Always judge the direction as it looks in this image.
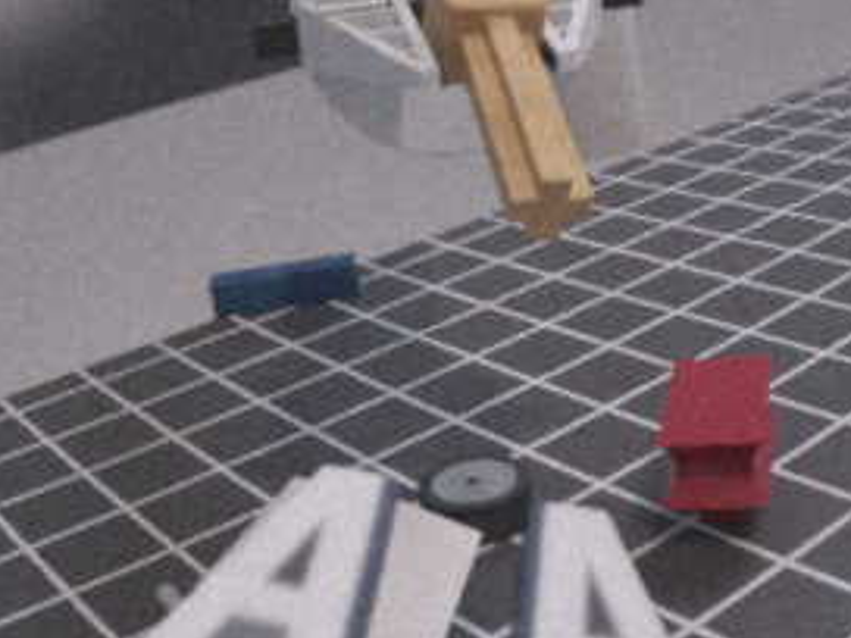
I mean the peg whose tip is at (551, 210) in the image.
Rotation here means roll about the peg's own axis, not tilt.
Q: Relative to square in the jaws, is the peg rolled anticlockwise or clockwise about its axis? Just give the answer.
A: clockwise
